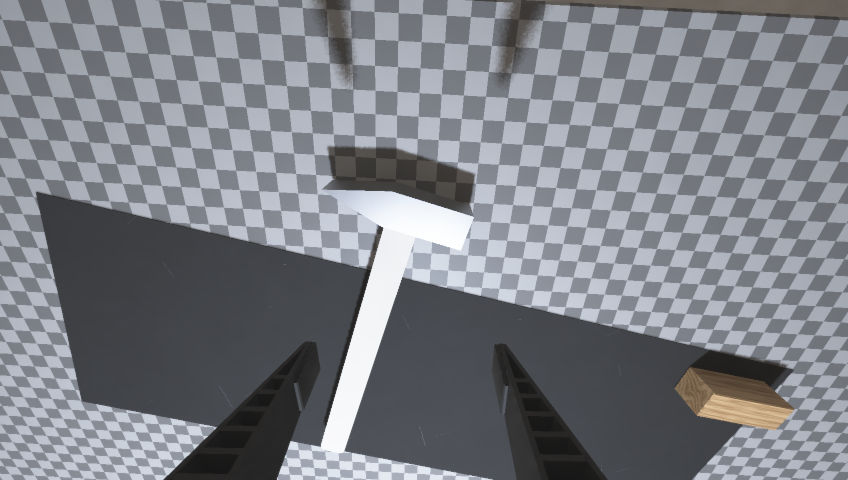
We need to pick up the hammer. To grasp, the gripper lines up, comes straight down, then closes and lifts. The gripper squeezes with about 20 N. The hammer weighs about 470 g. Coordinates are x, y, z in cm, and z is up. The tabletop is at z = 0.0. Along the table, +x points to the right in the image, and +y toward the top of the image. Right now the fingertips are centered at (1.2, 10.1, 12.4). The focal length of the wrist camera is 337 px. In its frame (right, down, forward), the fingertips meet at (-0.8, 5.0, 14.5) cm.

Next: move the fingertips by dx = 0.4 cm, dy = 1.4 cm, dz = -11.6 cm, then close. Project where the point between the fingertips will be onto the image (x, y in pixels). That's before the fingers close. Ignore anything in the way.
(421, 227)

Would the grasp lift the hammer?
Yes.
